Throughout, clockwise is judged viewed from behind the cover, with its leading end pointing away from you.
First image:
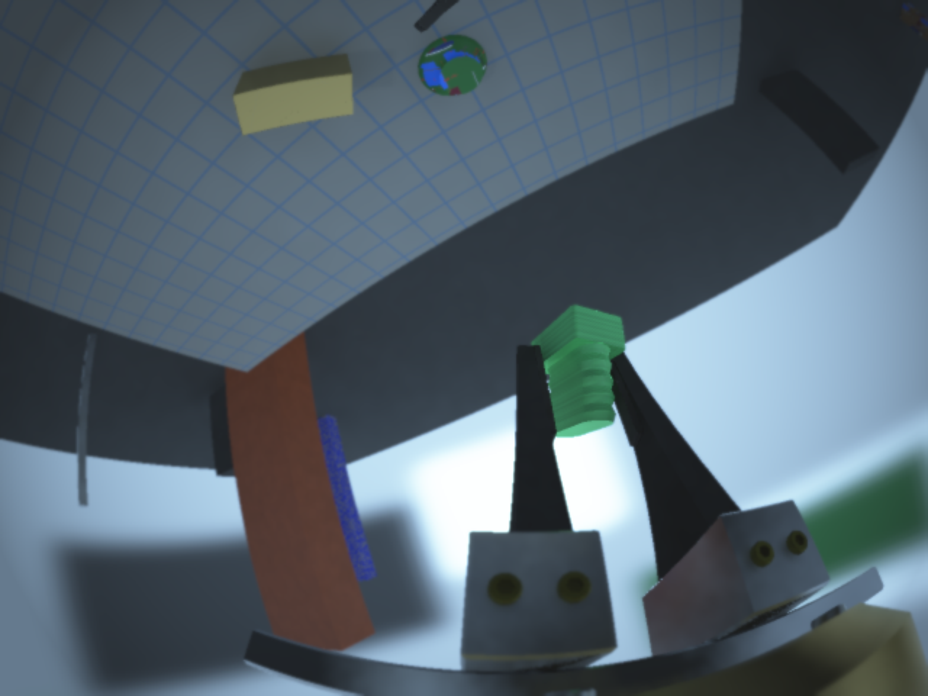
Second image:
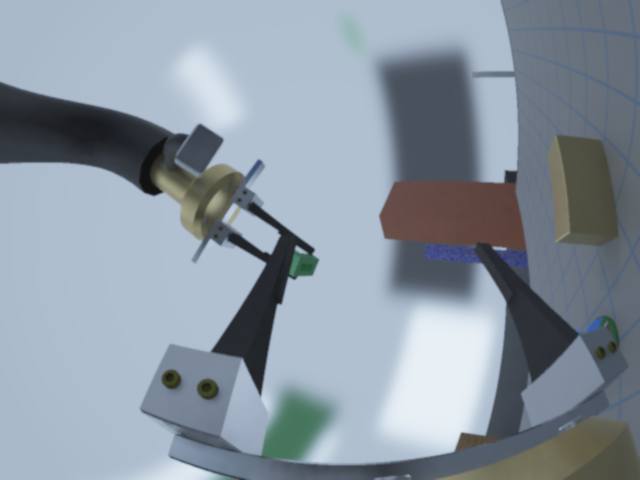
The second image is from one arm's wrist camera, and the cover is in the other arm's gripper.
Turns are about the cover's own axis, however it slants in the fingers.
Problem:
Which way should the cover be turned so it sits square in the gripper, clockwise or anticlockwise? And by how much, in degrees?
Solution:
Anticlockwise, 19°
